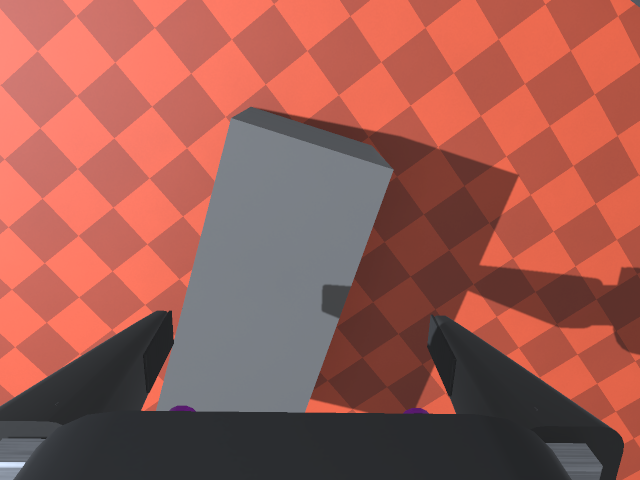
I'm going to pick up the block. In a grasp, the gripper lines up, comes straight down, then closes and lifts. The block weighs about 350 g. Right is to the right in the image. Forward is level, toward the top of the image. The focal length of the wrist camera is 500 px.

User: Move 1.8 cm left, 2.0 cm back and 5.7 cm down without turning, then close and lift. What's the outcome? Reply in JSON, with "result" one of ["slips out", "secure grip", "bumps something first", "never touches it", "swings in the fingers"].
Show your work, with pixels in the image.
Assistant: Open fingertips: [168, 301] and [345, 304]
Their height above the table: 3.8 cm
Way in: clear.
The fingers overlap it by 1.8 cm from their tips.
Width at the pads: 5.8 cm
Once gripped, the pads press on it about 15° from head-on.
Weight: about 350 g
Center of mass: [265, 289], 0.3 cm horizontally from the middle of where it's gripped
The pads can hold that.
Answer: {"result": "secure grip"}

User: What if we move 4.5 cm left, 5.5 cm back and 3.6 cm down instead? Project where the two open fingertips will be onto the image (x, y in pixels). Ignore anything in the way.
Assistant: [89, 414] and [276, 416]

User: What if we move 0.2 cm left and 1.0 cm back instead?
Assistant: [167, 360] and [417, 363]

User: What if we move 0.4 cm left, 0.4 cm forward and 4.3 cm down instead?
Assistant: [191, 255] and [388, 259]

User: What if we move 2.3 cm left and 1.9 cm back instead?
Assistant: [95, 389] and [342, 391]

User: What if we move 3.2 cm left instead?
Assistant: [51, 328] and [310, 332]

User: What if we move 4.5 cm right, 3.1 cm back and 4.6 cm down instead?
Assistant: [332, 340] and [512, 343]

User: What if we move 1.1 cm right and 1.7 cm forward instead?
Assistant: [208, 265] and [474, 270]
